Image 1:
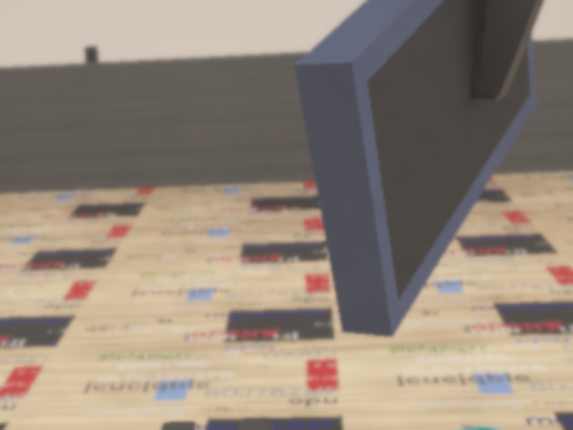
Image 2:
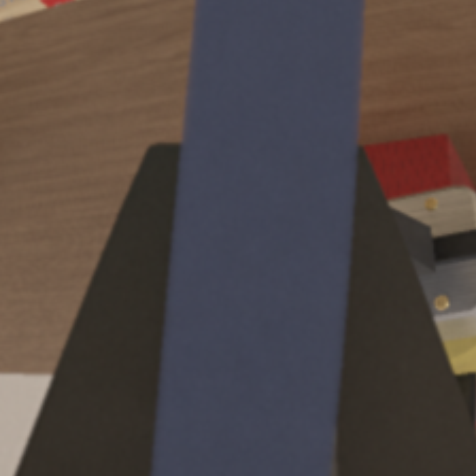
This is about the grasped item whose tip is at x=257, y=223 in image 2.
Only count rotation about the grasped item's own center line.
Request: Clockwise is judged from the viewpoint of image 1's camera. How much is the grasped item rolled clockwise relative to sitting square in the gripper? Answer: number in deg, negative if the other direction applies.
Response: -4
